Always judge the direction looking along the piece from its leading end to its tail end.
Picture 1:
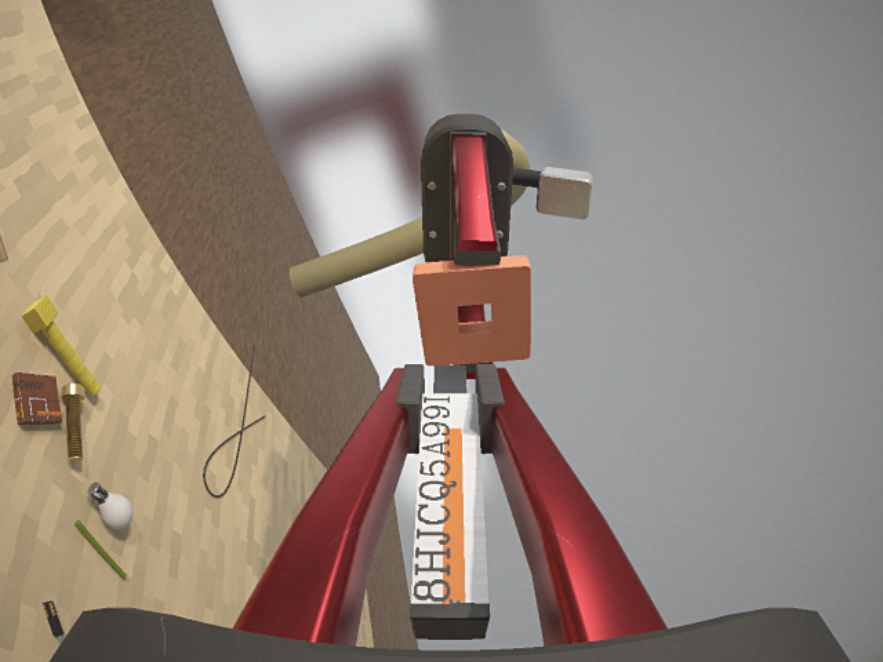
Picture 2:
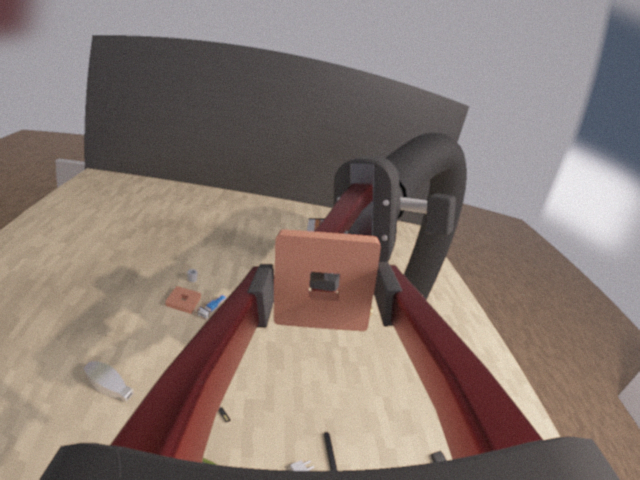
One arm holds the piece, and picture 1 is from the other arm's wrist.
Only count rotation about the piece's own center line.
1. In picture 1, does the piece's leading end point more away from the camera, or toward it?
toward

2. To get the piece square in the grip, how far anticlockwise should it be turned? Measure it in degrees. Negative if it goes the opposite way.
-5

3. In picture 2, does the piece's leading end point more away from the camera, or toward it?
away
